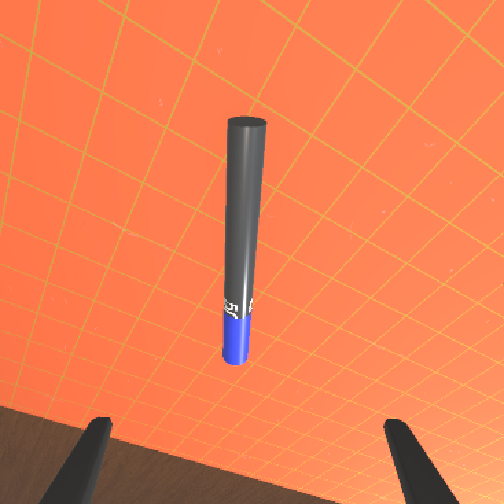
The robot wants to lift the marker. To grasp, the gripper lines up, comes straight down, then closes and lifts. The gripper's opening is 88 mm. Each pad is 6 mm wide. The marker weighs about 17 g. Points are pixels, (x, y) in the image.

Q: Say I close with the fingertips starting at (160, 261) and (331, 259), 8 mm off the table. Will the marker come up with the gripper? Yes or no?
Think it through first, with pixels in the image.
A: Way in: clear.
The fingers overlap it by 8 mm from their tips.
Width at the pads: 15 mm
Once gripped, the pads press on it about 5° from head-on.
Weight: about 17 g
Center of mass: (239, 266), 3 mm horizontally from the middle of where it's gripped
The pads can hold that.
Answer: Yes
